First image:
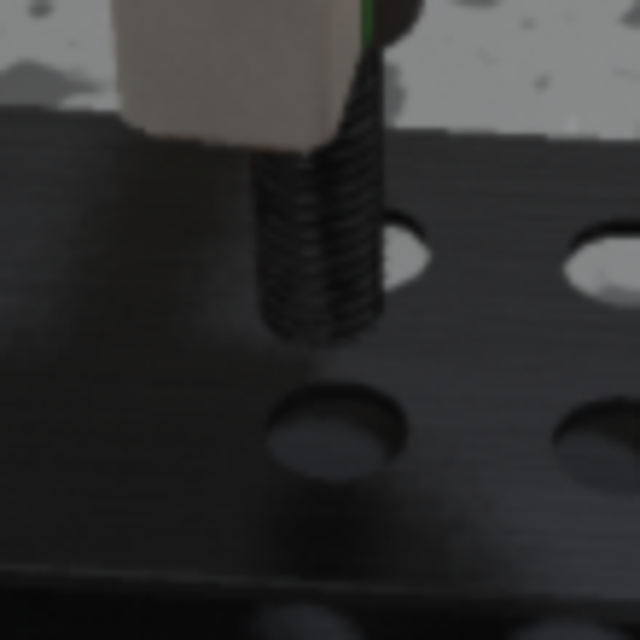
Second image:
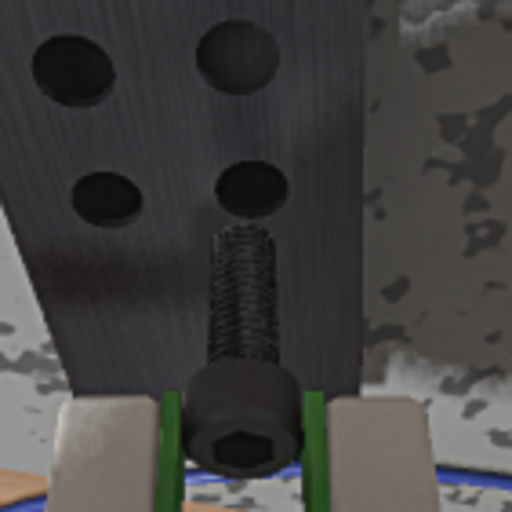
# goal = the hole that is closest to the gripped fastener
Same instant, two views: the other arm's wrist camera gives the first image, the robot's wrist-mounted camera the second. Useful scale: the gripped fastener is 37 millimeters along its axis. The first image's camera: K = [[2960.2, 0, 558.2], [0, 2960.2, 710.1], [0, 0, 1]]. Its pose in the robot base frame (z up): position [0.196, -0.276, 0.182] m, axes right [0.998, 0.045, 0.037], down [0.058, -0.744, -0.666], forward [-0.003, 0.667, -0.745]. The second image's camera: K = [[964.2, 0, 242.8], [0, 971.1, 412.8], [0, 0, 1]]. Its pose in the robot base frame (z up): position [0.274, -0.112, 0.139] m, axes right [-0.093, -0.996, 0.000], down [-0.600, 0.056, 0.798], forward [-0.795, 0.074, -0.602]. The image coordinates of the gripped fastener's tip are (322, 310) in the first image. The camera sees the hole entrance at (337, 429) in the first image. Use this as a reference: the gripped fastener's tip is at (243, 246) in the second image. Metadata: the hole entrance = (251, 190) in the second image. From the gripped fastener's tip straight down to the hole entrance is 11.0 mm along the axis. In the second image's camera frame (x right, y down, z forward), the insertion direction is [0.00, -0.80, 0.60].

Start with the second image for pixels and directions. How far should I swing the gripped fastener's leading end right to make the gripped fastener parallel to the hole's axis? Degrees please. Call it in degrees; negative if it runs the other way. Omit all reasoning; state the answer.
0.0
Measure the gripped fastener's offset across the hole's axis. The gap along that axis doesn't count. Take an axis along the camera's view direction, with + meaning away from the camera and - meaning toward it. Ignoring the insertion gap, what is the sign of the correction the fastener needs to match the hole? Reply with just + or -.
-
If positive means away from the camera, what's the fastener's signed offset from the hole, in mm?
+1 mm
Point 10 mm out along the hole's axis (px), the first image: (334, 333)
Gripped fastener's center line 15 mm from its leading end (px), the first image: (317, 152)
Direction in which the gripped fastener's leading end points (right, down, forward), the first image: [-0.04, 0.67, 0.74]
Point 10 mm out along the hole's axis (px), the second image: (252, 235)
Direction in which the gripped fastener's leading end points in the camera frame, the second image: [0.00, -0.80, 0.60]
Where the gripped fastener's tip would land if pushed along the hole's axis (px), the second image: (243, 196)
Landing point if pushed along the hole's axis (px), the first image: (325, 416)
